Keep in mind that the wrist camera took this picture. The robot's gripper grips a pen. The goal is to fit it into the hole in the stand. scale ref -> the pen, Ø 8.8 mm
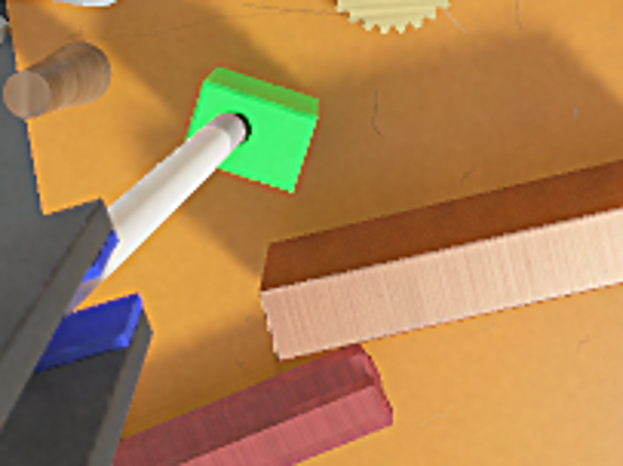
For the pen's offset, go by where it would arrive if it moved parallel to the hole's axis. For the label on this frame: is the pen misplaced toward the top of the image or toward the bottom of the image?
Top
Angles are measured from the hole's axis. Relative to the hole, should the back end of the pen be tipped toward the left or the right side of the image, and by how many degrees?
Toward the right side, 12 degrees
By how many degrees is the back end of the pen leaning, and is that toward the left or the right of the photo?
12°, toward the left.
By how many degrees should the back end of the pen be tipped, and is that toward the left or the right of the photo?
12°, toward the right.
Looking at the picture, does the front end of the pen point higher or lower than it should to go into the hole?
higher
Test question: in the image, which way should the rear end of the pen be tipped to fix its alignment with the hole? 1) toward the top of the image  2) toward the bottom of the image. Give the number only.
1
